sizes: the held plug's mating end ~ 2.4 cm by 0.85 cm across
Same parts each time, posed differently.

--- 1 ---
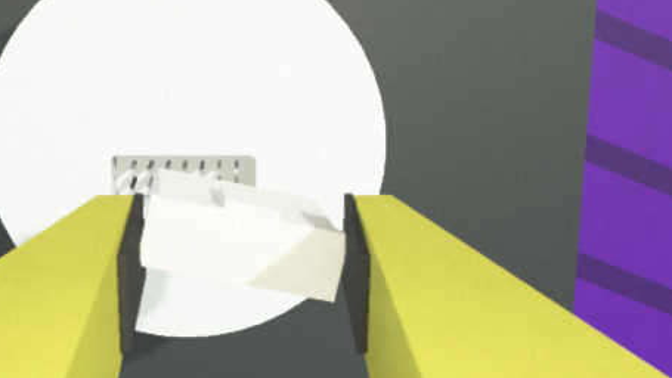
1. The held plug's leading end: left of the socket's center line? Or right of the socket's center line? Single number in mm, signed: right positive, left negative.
8.6
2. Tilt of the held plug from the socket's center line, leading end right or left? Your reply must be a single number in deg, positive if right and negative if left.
-5
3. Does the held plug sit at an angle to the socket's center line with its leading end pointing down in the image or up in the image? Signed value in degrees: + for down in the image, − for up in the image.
2
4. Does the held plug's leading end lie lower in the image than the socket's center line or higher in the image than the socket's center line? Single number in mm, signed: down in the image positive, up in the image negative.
-2.9
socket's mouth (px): (183, 181)

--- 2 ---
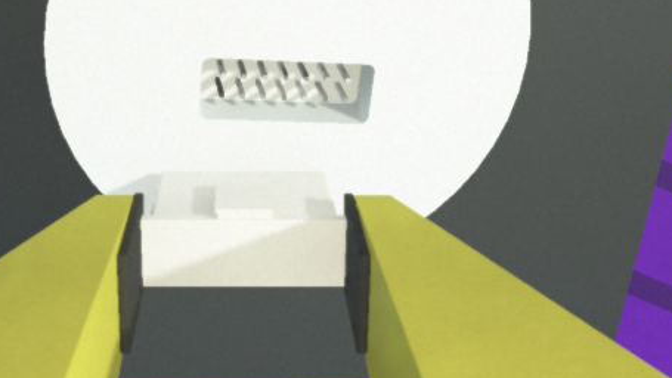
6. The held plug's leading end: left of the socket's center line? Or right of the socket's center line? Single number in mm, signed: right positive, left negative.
-10.7
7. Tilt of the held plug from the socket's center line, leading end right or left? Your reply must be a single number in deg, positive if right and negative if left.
4
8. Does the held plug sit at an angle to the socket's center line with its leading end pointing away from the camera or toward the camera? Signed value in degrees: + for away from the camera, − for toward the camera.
9
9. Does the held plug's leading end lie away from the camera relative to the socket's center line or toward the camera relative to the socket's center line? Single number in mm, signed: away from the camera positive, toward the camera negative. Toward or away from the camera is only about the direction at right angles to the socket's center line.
12.0
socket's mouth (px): (286, 91)

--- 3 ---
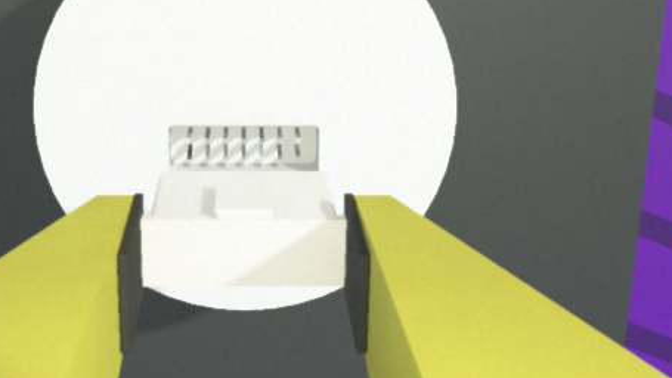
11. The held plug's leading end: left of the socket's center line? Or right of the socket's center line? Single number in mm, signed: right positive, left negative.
0.0
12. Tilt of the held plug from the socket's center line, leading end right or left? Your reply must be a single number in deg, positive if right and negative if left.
0
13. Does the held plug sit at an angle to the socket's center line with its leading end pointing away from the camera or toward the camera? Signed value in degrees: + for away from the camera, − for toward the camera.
0
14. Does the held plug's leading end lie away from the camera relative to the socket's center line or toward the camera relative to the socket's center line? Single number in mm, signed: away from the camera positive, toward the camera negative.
0.0
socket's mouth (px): (243, 151)

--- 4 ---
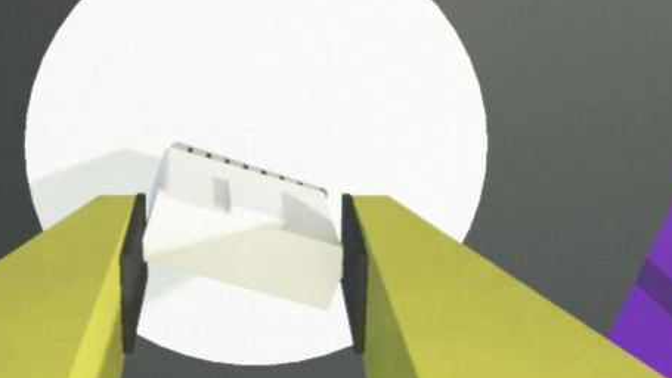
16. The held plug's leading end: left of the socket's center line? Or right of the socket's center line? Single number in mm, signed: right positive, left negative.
-0.7
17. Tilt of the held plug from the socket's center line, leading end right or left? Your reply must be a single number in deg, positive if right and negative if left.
-3
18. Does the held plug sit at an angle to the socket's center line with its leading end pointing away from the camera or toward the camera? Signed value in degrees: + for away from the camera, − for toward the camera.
-2
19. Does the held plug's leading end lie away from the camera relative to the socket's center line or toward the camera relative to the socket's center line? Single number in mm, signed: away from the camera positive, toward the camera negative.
-1.9
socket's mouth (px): (242, 192)

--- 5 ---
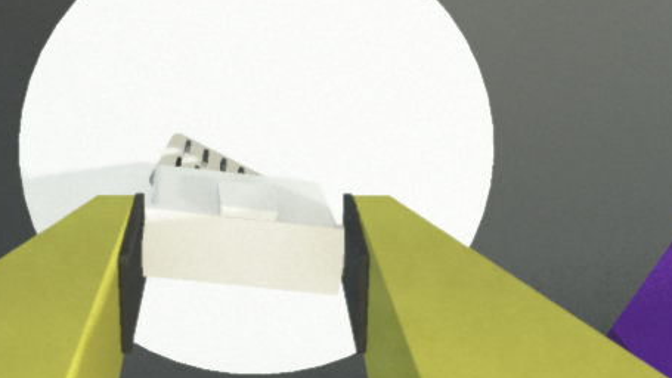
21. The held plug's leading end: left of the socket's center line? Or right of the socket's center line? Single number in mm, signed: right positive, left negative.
0.0
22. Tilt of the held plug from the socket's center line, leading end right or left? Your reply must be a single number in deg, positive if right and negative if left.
-3
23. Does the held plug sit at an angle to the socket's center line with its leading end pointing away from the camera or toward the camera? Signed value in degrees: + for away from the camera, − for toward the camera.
1
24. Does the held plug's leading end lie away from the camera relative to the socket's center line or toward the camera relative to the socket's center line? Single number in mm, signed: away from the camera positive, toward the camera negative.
0.0
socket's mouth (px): (236, 195)

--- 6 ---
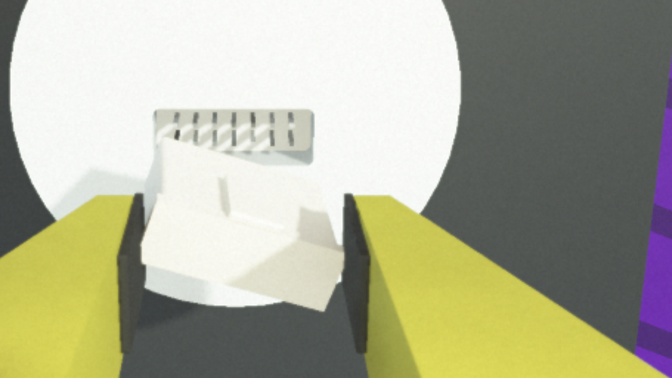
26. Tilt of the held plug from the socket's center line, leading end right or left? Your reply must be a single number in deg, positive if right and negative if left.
-4
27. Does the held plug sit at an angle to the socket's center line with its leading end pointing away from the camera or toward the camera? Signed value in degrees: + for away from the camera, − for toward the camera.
-8
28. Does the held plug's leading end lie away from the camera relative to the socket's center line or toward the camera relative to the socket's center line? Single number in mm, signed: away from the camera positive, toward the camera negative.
3.1
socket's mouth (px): (233, 137)

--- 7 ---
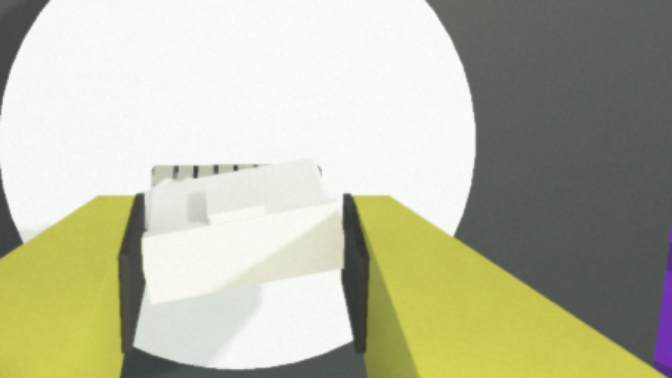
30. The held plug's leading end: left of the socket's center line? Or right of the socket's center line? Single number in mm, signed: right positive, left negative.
0.1
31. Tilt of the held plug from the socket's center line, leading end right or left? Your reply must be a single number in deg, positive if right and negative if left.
-2
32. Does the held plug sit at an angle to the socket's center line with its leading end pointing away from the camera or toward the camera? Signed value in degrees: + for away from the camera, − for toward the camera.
0
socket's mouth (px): (236, 194)

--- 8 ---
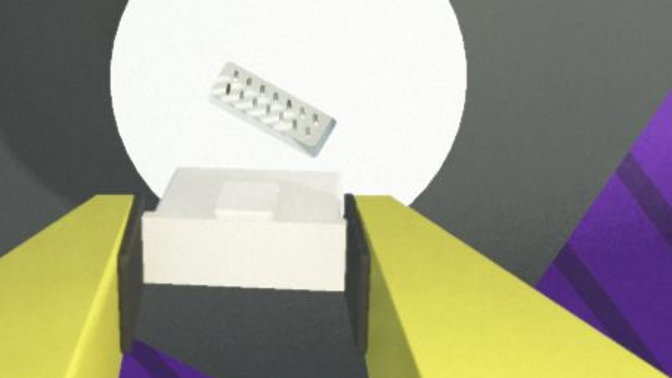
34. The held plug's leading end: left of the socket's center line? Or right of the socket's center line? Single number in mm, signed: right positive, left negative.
-1.8
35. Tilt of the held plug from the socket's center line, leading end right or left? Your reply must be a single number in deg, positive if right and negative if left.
5
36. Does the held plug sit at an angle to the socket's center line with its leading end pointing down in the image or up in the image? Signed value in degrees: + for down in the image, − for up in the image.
-2
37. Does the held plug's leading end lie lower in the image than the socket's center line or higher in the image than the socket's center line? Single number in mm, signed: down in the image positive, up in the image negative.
-1.8
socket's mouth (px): (271, 110)
